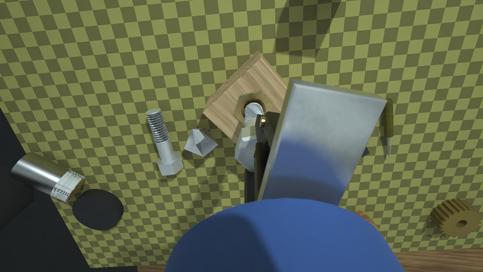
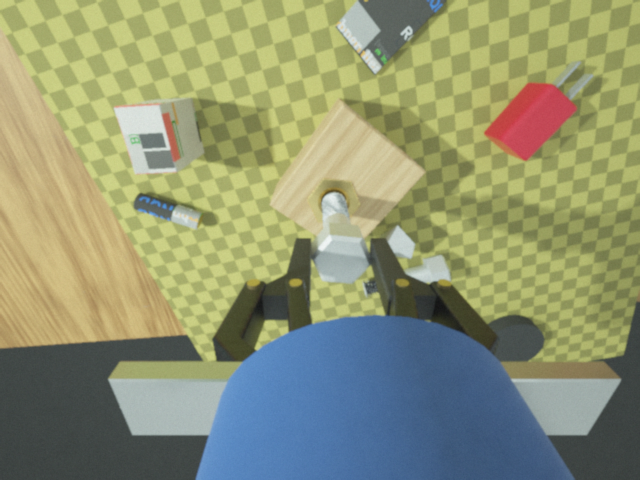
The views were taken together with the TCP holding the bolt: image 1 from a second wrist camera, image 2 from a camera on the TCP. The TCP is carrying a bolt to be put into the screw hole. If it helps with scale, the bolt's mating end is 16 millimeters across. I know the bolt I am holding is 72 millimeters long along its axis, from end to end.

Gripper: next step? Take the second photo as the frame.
It's lined up and straight, so push it straight in.
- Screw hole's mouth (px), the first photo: (253, 110)
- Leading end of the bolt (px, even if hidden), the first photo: (253, 110)
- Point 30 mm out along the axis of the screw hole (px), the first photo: (254, 124)
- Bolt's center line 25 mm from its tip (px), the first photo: (254, 122)
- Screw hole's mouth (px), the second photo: (333, 202)
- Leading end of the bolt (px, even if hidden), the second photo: (334, 203)
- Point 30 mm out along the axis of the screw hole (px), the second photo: (336, 221)
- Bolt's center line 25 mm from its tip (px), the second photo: (336, 219)
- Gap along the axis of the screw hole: 1.7 mm
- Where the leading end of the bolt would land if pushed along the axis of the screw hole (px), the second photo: (333, 202)
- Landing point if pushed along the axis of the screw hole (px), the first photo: (253, 110)
